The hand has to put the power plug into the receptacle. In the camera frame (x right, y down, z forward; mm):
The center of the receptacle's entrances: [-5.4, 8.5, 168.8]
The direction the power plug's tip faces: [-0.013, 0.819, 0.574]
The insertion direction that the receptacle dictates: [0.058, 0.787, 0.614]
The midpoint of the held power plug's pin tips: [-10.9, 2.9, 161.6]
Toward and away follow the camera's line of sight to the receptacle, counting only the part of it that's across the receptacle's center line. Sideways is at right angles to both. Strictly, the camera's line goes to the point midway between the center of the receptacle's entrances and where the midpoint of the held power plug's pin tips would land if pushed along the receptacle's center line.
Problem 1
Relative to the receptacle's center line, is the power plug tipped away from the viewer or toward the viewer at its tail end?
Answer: away
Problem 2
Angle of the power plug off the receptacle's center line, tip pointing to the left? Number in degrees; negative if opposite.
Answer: 4
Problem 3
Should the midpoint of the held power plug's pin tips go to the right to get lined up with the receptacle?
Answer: yes
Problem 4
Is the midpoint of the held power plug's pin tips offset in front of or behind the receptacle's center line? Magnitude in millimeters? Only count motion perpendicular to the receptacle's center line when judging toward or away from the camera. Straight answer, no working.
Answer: in front, 1.7 mm
